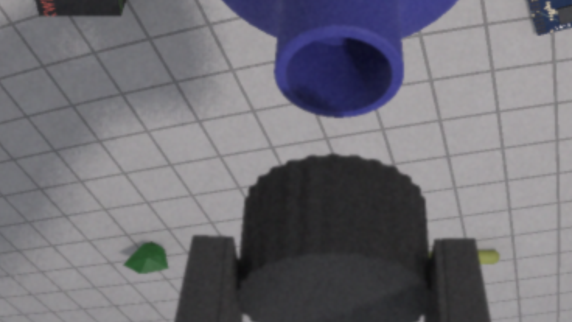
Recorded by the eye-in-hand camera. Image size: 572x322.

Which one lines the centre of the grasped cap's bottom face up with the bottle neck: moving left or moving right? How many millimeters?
Right, 0.5 mm
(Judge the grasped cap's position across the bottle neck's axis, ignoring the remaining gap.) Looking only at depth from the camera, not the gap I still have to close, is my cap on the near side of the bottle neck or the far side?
It's on the far side.
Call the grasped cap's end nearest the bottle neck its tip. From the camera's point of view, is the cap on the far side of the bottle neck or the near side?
The far side
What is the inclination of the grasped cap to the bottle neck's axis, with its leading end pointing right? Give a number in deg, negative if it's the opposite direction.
0.0
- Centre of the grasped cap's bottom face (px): x=335, y=210
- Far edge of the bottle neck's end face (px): x=338, y=117
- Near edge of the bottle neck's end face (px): x=339, y=29
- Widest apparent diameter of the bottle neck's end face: 125 px
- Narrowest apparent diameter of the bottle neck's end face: 88 px
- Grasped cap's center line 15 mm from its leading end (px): x=334, y=288
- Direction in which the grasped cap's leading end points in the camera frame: [0.01, -0.82, 0.57]
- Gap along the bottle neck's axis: 23.7 mm
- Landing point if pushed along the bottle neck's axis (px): x=336, y=107
